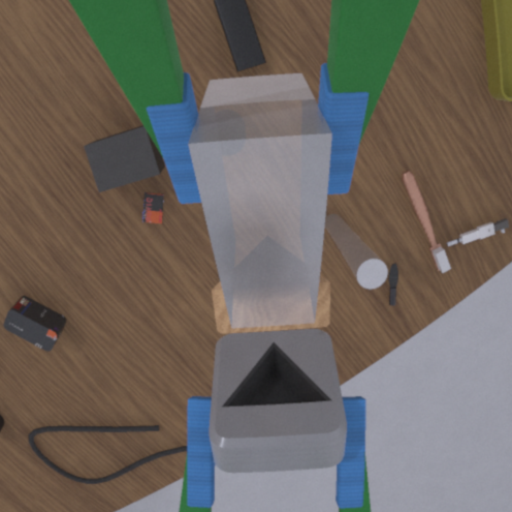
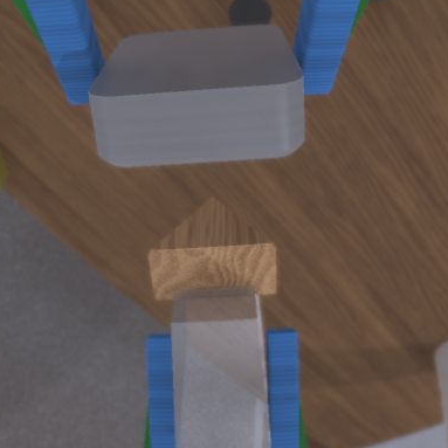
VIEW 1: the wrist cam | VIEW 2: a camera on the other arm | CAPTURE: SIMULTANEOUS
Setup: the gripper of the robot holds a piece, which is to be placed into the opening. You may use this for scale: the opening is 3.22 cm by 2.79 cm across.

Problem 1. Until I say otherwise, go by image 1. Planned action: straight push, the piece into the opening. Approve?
Yes. It's lined up and straight, so guide it straight in.
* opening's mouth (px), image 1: (275, 381)
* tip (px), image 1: (272, 311)
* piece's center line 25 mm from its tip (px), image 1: (267, 239)
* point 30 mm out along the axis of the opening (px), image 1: (272, 311)
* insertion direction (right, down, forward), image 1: [0.08, 0.88, 0.46]
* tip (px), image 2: (211, 228)
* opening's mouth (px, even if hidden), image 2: (203, 120)
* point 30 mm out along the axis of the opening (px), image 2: (211, 228)
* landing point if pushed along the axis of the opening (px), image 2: (202, 120)
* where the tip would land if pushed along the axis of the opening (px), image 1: (276, 381)

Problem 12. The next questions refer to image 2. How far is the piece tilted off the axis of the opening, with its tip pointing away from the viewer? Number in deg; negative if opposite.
0
